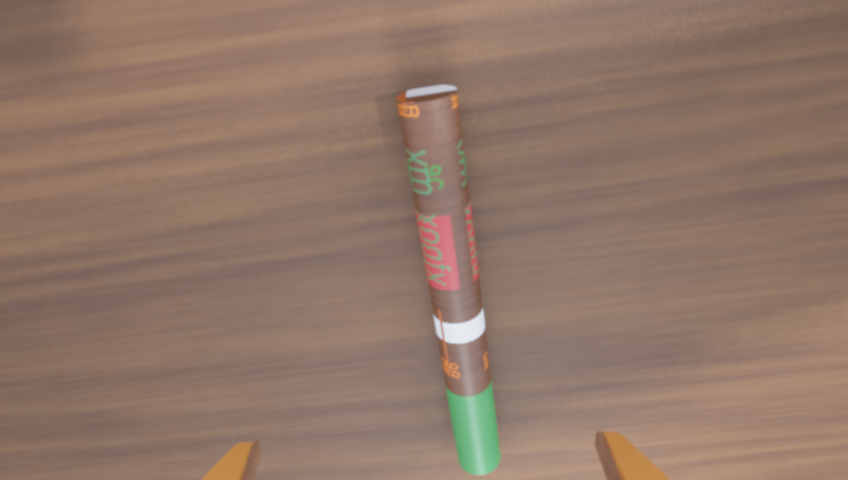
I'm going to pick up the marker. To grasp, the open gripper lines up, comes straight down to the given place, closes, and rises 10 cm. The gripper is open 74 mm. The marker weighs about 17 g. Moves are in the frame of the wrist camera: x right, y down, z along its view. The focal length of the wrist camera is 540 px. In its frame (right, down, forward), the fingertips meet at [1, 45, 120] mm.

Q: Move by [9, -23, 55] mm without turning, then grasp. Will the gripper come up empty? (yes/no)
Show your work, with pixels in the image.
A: Open fingertips: [341, 310] and [570, 304]
Their height above the table: 7 mm
Way in: clear.
The fingers overlap it by 9 mm from their tips.
Width at the pads: 16 mm
Once gripped, the pads press on it about 5° from head-on.
Weight: about 17 g
Center of mass: [458, 311], 1 mm horizontally from the middle of where it's gripped
The pads can hold that.
Answer: no
